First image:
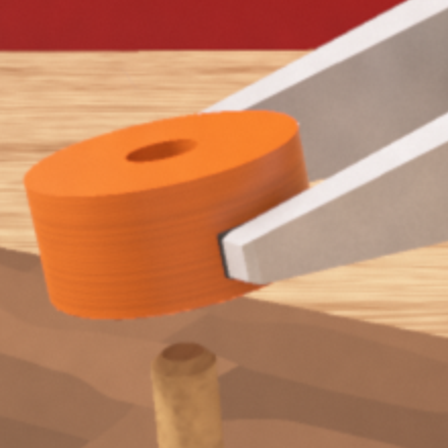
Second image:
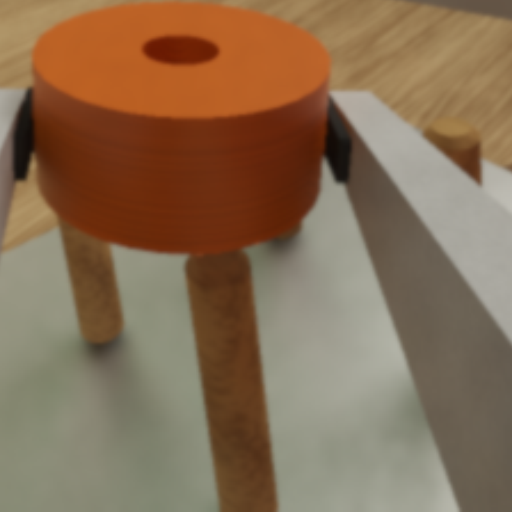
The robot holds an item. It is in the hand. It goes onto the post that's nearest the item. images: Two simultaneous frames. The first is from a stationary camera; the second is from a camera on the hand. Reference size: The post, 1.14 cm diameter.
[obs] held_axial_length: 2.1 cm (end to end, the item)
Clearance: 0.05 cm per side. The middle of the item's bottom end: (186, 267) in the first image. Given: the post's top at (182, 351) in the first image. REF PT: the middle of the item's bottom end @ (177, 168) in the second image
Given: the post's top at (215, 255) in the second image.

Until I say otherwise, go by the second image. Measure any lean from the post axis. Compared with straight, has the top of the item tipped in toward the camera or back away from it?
It has tipped 2 degrees back away from the camera.
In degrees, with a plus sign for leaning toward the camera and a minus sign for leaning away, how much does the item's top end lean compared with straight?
-2°
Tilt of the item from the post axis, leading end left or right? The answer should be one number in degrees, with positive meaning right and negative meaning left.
-9
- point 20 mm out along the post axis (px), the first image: (173, 246)
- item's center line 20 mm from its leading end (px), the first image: (163, 155)
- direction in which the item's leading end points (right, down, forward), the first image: [0.15, 0.96, 0.23]
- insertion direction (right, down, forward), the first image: [0.03, 0.95, 0.32]
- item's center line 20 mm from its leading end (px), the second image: (180, 54)
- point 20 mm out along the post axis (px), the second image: (202, 153)
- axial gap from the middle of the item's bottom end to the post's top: 17.7 mm
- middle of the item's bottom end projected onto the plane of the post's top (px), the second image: (190, 256)
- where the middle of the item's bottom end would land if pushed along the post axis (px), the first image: (194, 360)
